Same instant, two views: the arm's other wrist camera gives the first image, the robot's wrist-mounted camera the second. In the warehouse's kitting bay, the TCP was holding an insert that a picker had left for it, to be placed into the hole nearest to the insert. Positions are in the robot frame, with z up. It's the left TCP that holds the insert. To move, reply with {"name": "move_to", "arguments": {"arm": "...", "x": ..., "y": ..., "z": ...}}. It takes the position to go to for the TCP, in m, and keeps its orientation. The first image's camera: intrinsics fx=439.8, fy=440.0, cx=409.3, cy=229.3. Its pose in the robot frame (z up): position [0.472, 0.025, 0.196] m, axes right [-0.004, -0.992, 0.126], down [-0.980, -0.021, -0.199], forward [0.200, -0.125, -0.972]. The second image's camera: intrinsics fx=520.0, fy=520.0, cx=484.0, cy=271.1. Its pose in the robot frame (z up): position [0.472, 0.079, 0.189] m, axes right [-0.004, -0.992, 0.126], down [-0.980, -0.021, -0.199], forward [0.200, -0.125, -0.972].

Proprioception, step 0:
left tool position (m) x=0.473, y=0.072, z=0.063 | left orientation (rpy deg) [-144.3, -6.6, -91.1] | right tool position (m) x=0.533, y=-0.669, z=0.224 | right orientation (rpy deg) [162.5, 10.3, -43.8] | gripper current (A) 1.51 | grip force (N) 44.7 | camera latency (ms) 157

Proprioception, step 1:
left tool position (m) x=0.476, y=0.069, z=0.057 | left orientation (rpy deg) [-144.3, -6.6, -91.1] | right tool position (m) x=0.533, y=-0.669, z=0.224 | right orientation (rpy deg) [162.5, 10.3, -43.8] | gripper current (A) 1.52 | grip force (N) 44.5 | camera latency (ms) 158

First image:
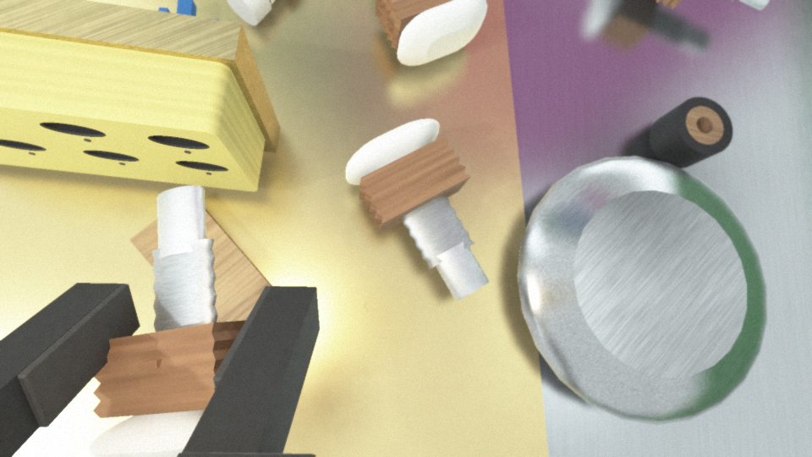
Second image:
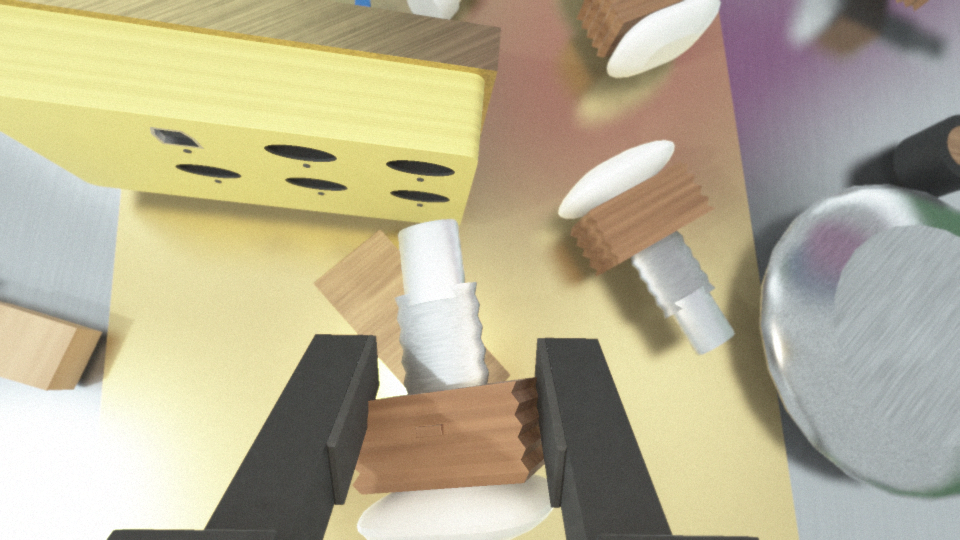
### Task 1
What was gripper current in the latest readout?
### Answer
1.52 A
